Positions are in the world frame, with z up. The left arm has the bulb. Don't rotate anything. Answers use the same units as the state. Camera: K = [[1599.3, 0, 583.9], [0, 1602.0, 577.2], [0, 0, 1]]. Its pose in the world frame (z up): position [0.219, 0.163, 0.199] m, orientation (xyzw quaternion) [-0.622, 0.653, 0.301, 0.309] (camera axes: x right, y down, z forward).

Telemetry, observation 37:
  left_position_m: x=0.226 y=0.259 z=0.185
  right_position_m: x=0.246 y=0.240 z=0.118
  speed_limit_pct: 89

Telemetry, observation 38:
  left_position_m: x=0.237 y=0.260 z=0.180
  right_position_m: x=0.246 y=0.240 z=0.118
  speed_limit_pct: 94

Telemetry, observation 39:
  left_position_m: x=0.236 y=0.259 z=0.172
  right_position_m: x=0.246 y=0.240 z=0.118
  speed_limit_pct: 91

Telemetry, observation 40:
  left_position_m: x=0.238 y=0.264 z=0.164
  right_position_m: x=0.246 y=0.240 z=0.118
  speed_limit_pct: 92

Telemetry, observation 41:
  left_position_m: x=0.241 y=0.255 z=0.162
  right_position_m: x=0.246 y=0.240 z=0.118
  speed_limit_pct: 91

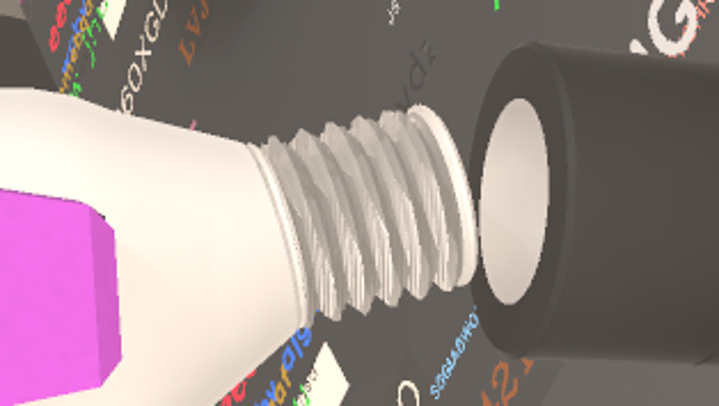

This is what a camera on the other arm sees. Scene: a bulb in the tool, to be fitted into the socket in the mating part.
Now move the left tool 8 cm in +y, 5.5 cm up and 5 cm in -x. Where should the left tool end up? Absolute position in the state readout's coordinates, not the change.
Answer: x=0.191 y=0.335 z=0.217
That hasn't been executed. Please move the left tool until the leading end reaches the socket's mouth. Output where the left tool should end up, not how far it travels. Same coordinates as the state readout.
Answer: x=0.241 y=0.254 z=0.157
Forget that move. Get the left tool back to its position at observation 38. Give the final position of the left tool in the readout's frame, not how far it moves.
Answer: x=0.237 y=0.260 z=0.180
